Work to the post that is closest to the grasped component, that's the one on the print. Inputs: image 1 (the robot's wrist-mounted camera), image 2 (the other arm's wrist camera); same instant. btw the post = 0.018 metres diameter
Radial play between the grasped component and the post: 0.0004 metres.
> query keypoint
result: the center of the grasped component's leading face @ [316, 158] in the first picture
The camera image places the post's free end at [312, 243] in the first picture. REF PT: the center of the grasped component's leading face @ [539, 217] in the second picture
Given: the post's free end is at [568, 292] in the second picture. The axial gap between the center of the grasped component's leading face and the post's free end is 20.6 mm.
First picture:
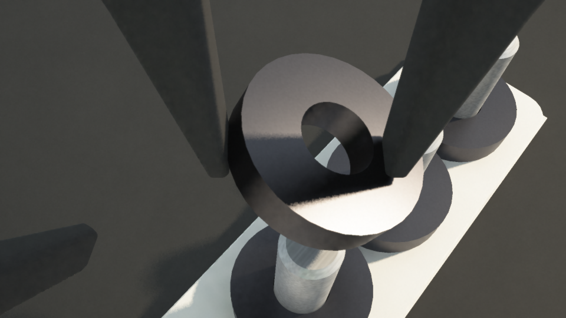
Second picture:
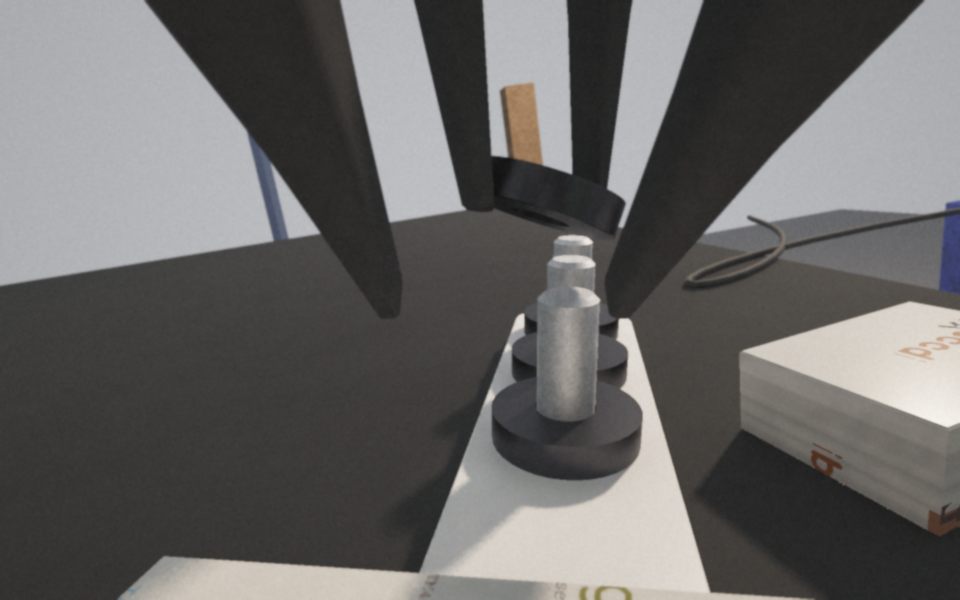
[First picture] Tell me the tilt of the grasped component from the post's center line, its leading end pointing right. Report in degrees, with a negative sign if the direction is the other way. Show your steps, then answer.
Leading end at [316, 158]
10 mm back along its center line: [337, 138]
If it were straight, that would be at [321, 136]
The difference has a component of 16.2 px right
At about 4.47 px/mm, that's 16.2 / 4.47 = 3.6 mm
Its tail end leans asin(3.6 / 10) = 21° that way, so its leading end points left
Final answer: -21
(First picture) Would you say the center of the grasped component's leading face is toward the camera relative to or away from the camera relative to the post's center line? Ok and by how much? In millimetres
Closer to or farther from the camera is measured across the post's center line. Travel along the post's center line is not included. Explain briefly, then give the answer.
The first picture: leading end at [316, 158], post at [312, 243]
The second picture: leading end at [539, 217], post at [568, 292]
Let g be the gap along the axis, d the offset away from the first picture's camera, and s the offset to the right in the first picture
s ≈ -3.6 mm
In the first picture it looks 19.9 mm out along the axis: 0.37 g + 0.93 d + 0.03 s = 19.9
In the second picture it looks 22.6 mm out along the axis: 0.97 g + 0.23 d + 0.11 s = 22.6
Solving: g = 20.5 mm, d = 13.3 mm
Final answer: away, 13.3 mm
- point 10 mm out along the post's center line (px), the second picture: [569, 258]
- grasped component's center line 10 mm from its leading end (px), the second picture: [550, 185]
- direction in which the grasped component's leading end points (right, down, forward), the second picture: [-0.30, 0.95, 0.08]
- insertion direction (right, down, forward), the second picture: [0.02, 0.96, 0.27]
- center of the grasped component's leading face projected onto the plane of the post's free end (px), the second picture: [539, 283]
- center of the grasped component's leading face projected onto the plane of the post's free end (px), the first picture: [309, 196]
